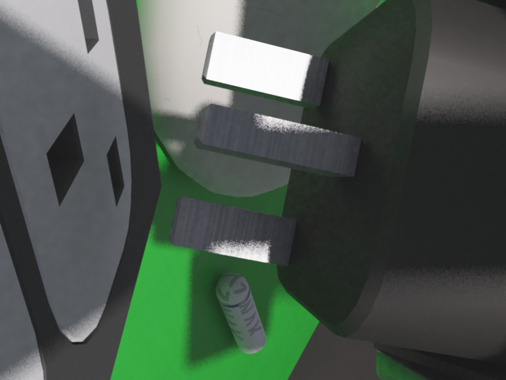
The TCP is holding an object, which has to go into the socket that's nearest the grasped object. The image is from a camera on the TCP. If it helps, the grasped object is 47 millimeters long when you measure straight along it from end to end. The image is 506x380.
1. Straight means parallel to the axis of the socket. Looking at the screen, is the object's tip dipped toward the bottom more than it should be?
No
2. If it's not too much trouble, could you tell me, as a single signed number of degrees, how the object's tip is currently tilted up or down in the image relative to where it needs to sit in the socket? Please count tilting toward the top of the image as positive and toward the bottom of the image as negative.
+14°
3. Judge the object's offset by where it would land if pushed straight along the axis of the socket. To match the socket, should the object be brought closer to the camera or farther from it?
Farther
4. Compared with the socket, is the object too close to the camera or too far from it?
Too close
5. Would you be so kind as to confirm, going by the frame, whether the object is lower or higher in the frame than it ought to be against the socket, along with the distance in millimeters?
Lower, 1 mm
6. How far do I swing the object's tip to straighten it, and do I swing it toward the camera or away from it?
9°, away from the camera
